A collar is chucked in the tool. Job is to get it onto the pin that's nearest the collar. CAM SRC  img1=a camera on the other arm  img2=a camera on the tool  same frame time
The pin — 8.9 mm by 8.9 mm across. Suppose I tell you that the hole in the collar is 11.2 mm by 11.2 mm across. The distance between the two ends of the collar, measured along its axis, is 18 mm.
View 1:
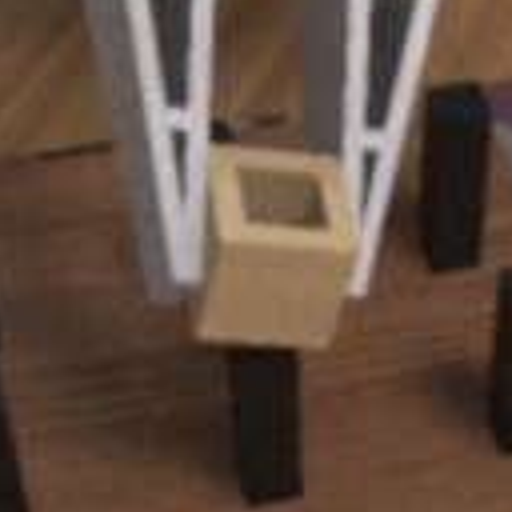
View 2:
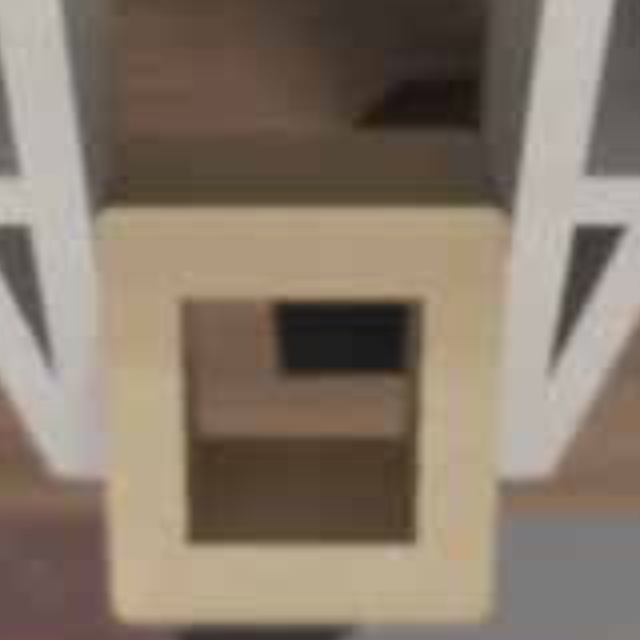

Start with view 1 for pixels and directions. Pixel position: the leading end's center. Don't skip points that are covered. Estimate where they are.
(253, 296)
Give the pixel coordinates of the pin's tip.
(260, 335)
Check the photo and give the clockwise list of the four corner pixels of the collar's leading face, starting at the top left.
(179, 244), (309, 255), (329, 350), (194, 341)
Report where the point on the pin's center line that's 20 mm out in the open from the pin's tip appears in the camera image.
(254, 232)
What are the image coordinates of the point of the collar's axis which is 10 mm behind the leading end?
(269, 242)
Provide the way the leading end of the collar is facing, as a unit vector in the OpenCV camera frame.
[-0.28, 0.63, 0.72]
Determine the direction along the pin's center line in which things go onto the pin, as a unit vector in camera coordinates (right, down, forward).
[-0.04, 0.59, 0.81]
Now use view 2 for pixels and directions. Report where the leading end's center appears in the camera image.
(301, 326)
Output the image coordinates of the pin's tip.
(347, 292)
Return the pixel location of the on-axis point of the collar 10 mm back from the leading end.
(301, 379)
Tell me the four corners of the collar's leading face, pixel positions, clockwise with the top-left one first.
(118, 129), (485, 129), (468, 504), (134, 504)
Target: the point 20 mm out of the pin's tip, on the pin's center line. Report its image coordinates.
(249, 404)
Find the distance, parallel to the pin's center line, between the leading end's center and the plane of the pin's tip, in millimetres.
7.7 mm
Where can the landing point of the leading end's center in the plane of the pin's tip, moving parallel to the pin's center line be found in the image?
(337, 286)
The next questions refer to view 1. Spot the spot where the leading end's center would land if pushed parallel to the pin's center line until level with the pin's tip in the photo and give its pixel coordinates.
(256, 334)
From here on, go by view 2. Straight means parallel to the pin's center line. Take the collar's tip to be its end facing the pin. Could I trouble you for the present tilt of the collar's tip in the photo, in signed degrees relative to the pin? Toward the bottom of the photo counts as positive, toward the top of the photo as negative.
+1.8°
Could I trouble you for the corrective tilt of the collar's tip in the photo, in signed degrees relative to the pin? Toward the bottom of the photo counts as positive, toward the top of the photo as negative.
-1.8°
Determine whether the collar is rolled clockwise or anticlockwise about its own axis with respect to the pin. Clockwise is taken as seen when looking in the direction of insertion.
clockwise
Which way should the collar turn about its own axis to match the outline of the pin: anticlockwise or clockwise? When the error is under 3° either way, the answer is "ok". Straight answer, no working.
anticlockwise
